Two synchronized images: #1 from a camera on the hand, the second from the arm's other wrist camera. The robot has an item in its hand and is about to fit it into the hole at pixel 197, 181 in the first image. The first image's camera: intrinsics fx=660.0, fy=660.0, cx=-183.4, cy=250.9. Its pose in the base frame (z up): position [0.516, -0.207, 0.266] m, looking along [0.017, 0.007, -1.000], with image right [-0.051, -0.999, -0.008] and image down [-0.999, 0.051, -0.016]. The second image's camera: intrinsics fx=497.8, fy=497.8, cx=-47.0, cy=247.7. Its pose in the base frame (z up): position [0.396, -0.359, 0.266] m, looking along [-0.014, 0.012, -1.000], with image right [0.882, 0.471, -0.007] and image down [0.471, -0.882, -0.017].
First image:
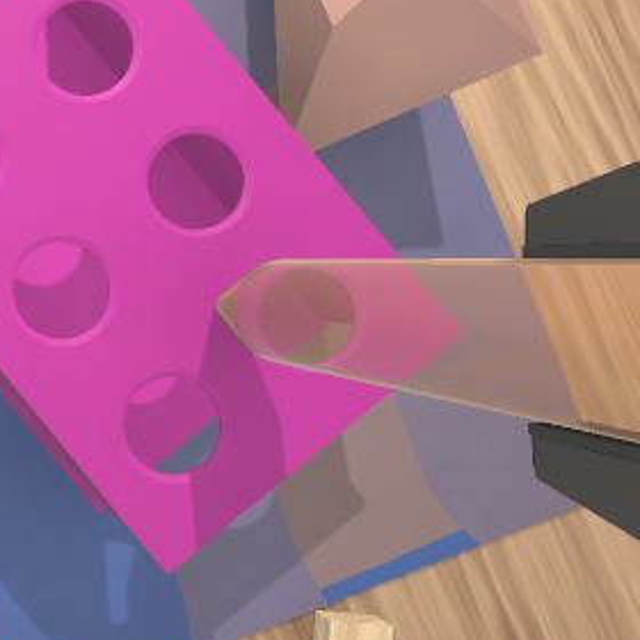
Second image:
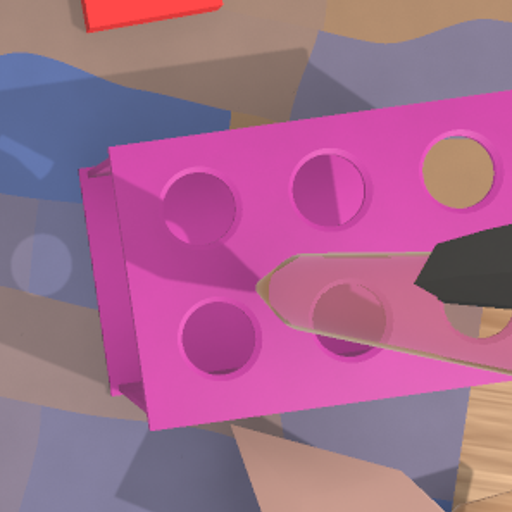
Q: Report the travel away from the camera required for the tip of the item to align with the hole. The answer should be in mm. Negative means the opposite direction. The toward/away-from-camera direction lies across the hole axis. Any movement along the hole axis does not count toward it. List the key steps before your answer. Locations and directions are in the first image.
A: The first image: tip at (227, 305), hole at (197, 181)
The second image: tip at (264, 287), hole at (350, 320)
Let g be the gap along the axis, d the offset away from the first image's camera, and s the offset downward in the first image
s ≈ 34.4 mm
In the first image it looks 0.4 mm out along the axis: 0.5 g + 0.85 d - 0.14 s = 0.4
In the second image it looks -25.4 mm out along the axis: 0.62 g - 0.25 d - 0.74 s = -25.4
Solving: g = 2.1 mm, d = 4.9 mm
So: -4.9

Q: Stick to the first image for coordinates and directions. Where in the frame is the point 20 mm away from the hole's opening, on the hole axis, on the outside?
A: (243, 171)

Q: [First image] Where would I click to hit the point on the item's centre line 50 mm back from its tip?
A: (383, 322)

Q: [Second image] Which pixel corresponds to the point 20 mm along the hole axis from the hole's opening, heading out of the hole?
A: (399, 328)

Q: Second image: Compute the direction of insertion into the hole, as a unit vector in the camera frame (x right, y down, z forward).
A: [0.01, 0.02, 1.00]

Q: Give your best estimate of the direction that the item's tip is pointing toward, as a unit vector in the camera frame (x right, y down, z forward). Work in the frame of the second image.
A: [0.01, 0.02, 1.00]

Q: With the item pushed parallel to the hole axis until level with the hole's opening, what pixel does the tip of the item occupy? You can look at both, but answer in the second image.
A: (260, 287)

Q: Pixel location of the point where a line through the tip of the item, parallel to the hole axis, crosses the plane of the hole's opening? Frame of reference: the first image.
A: (222, 304)

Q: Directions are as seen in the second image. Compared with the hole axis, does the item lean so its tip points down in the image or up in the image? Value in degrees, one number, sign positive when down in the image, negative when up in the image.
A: 0

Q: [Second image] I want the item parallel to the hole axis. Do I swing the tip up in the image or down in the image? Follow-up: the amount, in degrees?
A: 0°
